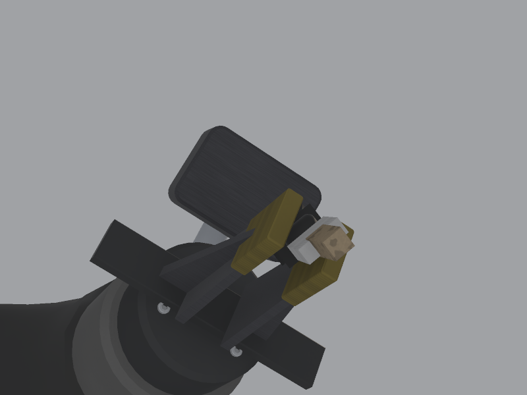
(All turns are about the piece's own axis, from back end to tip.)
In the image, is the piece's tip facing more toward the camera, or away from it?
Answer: toward
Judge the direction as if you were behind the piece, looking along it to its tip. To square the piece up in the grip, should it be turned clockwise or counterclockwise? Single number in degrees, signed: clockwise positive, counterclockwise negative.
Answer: 20
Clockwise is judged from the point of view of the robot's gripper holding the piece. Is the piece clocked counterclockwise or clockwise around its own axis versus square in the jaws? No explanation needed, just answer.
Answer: counterclockwise
